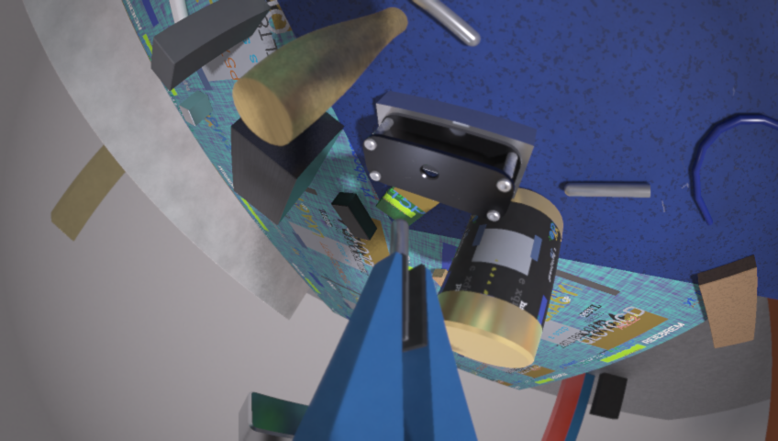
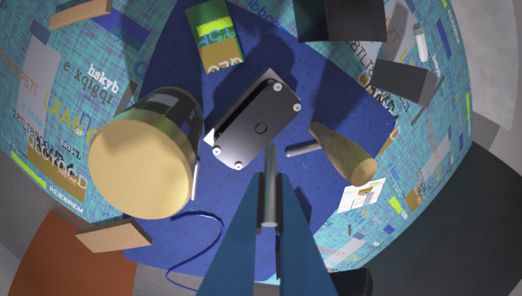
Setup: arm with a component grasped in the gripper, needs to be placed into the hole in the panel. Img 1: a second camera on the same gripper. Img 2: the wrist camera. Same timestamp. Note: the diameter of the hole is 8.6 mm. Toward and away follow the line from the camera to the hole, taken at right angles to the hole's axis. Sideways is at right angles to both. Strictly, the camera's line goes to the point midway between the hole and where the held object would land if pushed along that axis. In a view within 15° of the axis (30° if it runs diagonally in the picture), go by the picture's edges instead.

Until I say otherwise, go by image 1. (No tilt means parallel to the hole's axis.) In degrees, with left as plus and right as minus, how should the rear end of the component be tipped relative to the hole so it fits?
+21.4°
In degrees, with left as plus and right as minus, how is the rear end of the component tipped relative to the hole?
-21.4°
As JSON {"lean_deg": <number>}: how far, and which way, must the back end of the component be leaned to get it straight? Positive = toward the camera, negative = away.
{"lean_deg": -14.4}
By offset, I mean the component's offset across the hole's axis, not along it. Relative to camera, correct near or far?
Near
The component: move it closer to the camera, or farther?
Closer
